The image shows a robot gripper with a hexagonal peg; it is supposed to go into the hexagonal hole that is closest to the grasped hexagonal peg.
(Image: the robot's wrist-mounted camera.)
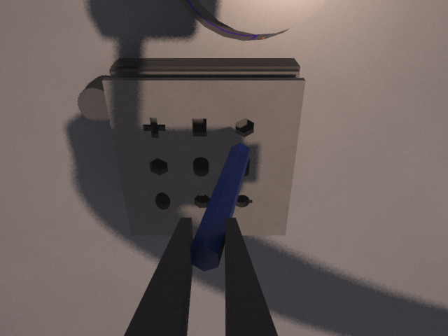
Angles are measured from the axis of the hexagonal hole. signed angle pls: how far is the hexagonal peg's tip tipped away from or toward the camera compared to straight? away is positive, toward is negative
+5°
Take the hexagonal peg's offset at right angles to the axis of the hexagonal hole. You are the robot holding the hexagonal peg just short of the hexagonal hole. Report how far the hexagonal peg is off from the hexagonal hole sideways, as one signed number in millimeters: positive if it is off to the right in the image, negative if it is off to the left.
-3.5 mm
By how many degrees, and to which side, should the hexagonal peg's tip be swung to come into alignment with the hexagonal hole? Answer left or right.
10 degrees, left
